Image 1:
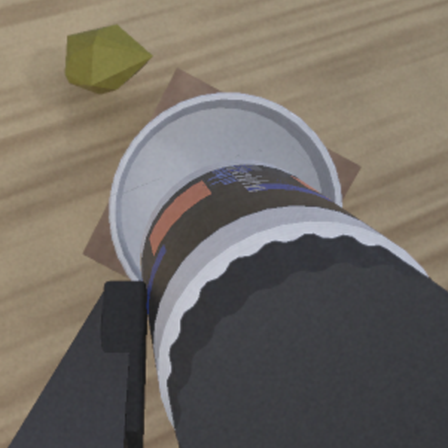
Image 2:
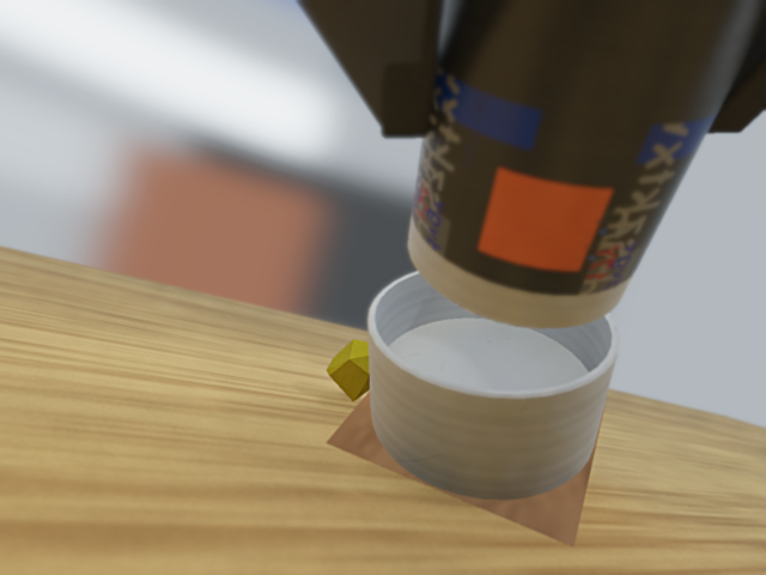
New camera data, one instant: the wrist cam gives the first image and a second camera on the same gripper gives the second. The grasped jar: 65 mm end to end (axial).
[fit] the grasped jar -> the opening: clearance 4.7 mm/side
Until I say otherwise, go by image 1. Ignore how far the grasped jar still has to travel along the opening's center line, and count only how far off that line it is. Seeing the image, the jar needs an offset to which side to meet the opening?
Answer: The left
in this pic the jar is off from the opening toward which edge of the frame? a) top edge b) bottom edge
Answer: b
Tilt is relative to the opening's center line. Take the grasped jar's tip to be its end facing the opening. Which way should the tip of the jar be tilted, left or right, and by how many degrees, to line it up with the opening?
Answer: Right, 6 degrees
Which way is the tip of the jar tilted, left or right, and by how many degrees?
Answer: Left, 6 degrees
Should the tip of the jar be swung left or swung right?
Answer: It should be swung right.
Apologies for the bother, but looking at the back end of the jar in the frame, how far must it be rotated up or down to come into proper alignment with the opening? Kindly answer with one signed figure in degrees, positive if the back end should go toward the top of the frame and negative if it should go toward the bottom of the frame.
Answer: +11°
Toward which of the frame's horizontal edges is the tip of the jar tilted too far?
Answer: Toward the top edge
